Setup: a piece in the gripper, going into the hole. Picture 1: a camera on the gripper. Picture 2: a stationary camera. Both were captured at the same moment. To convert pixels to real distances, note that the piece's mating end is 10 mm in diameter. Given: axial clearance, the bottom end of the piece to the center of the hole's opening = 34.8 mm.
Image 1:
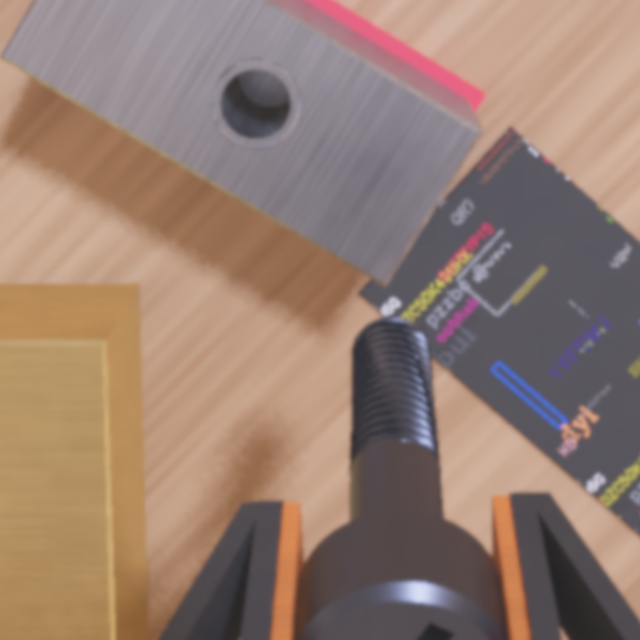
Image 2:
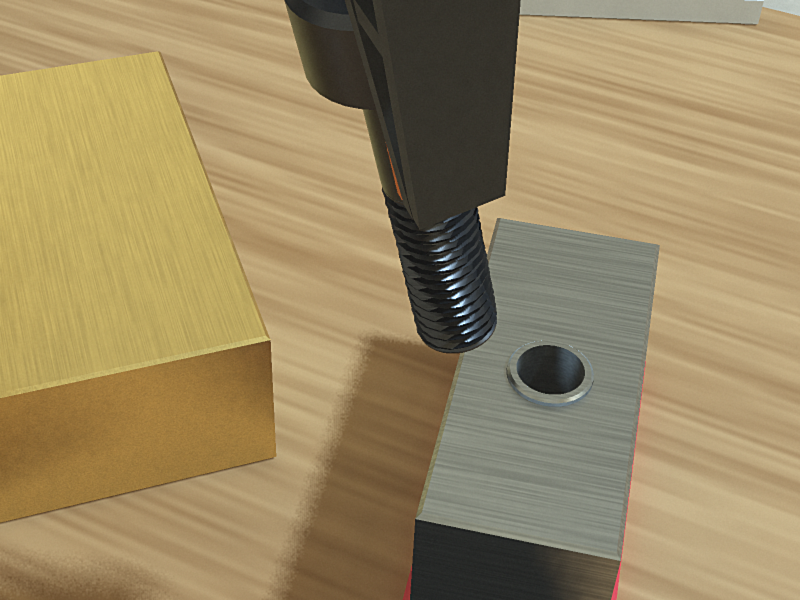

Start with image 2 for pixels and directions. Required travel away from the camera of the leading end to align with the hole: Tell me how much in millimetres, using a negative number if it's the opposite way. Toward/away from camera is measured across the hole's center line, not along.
28.8
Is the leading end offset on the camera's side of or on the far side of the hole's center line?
camera's side
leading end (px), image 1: (391, 349)
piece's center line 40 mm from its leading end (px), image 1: (398, 584)
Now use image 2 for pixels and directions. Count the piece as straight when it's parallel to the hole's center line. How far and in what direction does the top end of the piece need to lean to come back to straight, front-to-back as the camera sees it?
6° away from the camera
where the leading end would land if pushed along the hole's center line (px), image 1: (386, 267)
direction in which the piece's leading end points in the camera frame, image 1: [-0.02, -0.33, 0.94]
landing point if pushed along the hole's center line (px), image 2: (441, 504)
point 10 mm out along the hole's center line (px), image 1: (249, 115)
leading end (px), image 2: (457, 324)
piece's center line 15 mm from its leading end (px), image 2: (438, 236)
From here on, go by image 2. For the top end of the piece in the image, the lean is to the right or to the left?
left
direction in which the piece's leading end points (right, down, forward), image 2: [0.18, 0.67, 0.72]
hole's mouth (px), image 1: (255, 104)
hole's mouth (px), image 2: (550, 369)
